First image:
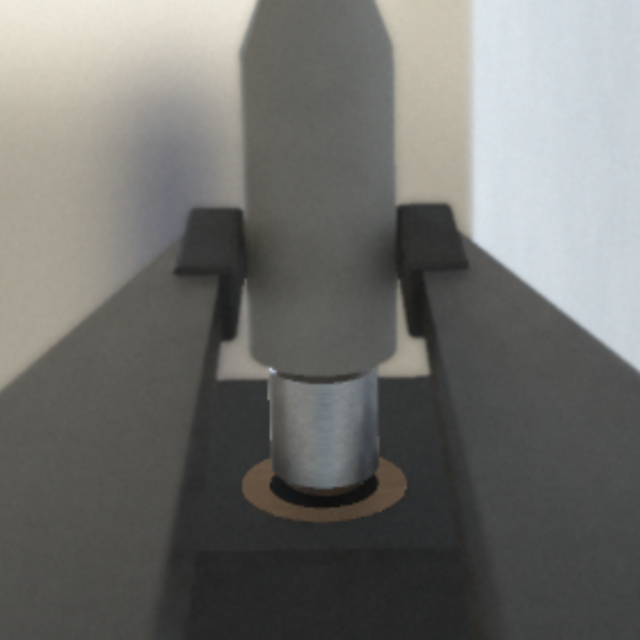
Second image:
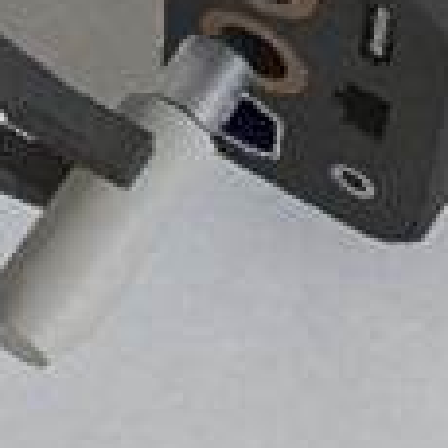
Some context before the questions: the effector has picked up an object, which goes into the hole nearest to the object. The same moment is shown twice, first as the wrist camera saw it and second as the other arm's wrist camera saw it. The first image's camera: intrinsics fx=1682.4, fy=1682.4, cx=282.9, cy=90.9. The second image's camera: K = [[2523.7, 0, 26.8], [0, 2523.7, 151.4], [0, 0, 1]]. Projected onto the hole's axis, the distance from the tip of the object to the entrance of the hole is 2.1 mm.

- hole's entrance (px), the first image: [324, 483]
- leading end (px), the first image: [325, 478]
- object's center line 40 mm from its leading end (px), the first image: [317, 90]
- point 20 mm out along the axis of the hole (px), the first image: [320, 298]
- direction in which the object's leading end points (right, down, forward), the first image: [0.03, 0.98, 0.22]
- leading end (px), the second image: [224, 53]
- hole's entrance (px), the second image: [252, 52]
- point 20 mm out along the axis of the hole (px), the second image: [174, 163]
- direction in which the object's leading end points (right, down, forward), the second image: [0.55, -0.75, 0.36]
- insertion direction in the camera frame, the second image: [0.55, -0.75, 0.36]
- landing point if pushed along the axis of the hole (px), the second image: [232, 41]
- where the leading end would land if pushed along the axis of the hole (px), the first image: [325, 497]

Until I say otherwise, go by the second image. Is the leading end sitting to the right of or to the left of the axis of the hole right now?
left

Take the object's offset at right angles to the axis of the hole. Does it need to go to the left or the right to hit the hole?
right

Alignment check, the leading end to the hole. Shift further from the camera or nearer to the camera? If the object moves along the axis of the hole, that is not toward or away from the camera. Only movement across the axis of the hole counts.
nearer

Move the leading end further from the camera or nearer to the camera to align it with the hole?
nearer
